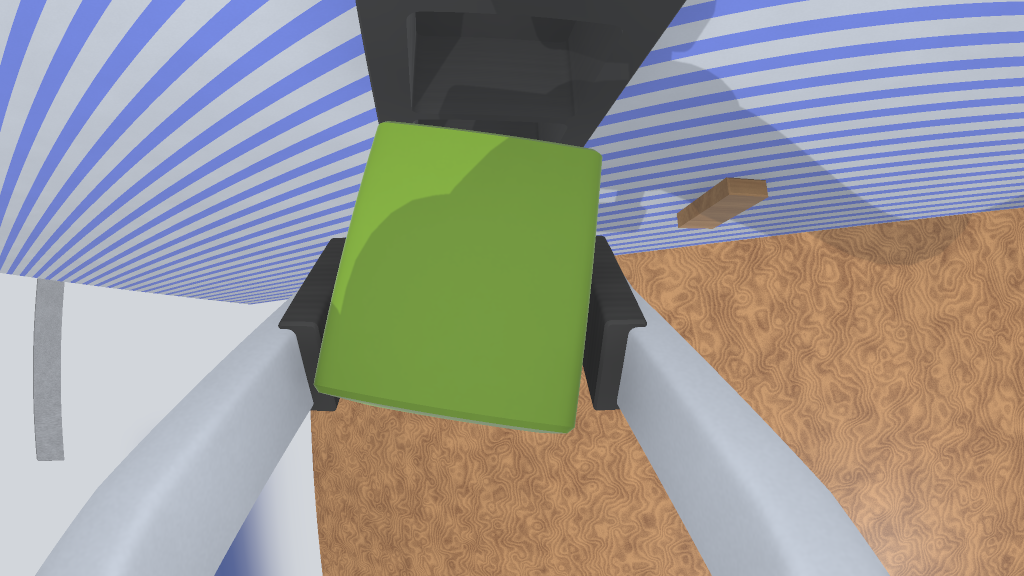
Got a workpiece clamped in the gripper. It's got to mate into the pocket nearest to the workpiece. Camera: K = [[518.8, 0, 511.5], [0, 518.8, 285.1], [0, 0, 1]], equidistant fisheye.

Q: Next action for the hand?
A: Swing the workpiece's tail end 10° right and 8° away from the camera, pivoting on its leading end. Twist it 6° clockwise, as seen from its tail end. Move the workpiece 3.9 mm right and 3.3 mm towards the camera. Then push it straight in.

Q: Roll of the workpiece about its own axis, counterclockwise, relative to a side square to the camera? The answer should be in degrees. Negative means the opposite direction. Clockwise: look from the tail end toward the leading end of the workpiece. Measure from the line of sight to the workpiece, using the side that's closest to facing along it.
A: 4

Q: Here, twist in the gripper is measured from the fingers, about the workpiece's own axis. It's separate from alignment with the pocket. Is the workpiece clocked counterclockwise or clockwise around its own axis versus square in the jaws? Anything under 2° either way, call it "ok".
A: ok
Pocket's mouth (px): (504, 72)
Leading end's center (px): (488, 183)
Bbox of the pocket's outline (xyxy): [405, 11, 626, 119]
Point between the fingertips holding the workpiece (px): (467, 275)
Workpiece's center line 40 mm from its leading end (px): (455, 377)
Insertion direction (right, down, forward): [-0.03, -0.99, 0.15]
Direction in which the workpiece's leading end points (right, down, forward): [0.14, -0.95, 0.28]
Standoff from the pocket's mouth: 24.6 mm
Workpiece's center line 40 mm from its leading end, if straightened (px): (492, 381)
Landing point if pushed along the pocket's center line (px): (487, 80)
